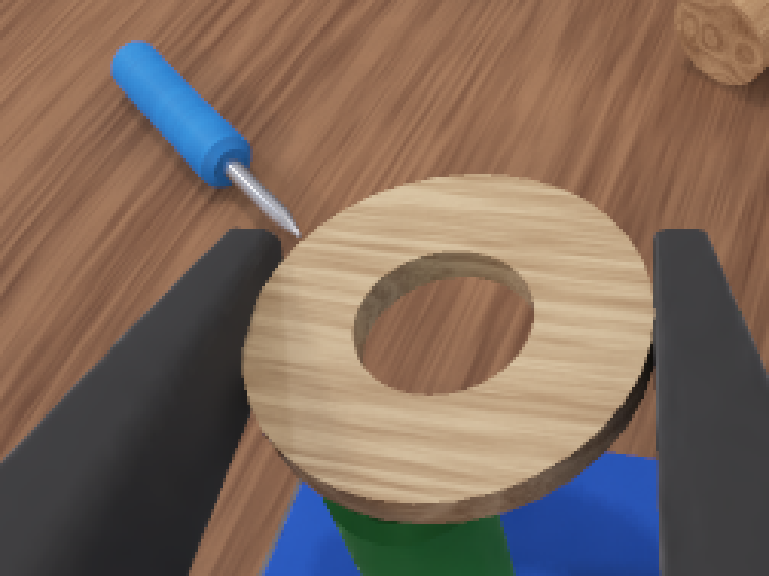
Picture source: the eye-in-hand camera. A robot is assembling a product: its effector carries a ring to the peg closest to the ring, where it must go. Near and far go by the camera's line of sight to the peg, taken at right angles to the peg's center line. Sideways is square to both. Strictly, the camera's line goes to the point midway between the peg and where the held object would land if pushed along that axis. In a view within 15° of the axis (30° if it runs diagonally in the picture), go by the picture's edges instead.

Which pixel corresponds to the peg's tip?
x=399, y=463

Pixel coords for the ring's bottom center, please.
x=451, y=345

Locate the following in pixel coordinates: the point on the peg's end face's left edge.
x=333, y=480

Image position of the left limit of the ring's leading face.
x=257, y=402

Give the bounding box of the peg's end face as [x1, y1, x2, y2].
[332, 407, 467, 523]

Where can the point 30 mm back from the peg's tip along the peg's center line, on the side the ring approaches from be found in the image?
x=337, y=280

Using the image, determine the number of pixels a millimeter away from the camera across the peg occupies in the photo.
7.9

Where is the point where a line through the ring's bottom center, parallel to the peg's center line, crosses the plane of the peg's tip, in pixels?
x=456, y=369

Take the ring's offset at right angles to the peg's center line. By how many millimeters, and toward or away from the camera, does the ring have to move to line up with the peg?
10.2 mm toward the camera.

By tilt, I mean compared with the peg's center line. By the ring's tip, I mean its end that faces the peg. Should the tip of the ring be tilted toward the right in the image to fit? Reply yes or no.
no

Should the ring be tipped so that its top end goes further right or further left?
right
